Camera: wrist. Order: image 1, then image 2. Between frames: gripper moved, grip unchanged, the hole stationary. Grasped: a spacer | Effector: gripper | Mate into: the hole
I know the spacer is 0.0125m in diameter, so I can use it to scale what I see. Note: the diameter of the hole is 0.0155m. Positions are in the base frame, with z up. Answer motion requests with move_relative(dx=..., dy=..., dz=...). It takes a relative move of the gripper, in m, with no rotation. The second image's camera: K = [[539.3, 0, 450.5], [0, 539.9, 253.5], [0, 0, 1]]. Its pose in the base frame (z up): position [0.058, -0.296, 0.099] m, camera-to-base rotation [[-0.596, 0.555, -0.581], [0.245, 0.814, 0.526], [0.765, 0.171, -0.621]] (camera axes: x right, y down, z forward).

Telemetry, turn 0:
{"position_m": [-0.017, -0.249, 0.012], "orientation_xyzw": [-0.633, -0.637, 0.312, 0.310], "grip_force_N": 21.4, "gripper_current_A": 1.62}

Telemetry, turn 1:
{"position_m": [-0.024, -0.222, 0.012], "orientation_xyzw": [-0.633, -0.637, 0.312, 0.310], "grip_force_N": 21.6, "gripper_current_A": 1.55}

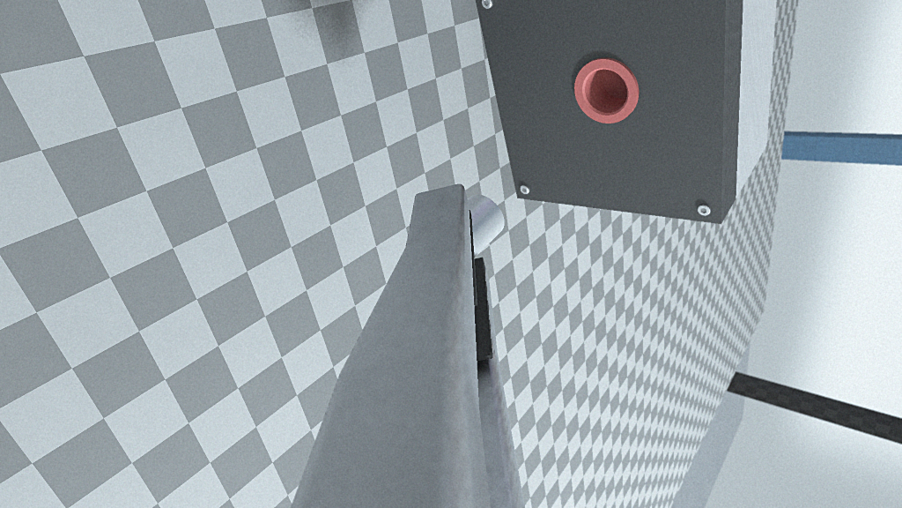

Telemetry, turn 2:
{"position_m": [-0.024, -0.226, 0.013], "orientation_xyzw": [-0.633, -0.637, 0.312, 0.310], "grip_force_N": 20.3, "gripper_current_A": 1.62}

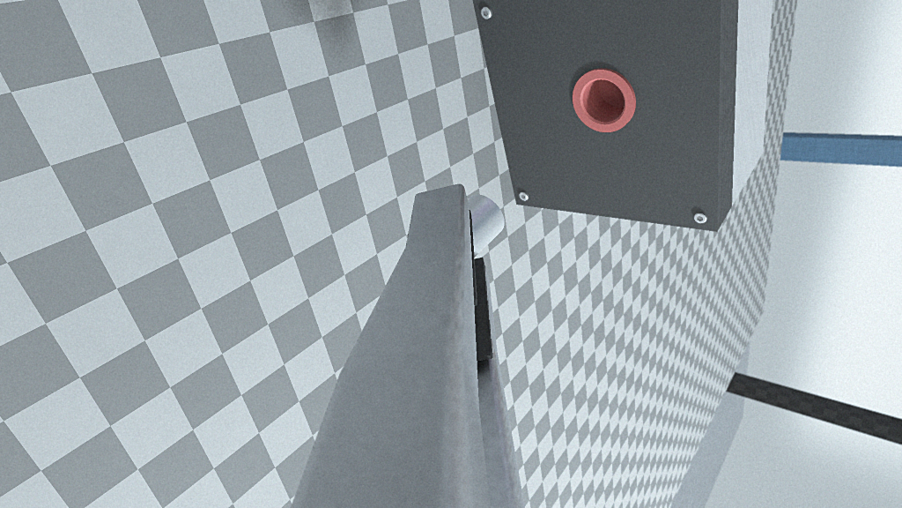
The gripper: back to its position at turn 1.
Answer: move_relative(dx=0.000, dy=0.004, dz=-0.001)
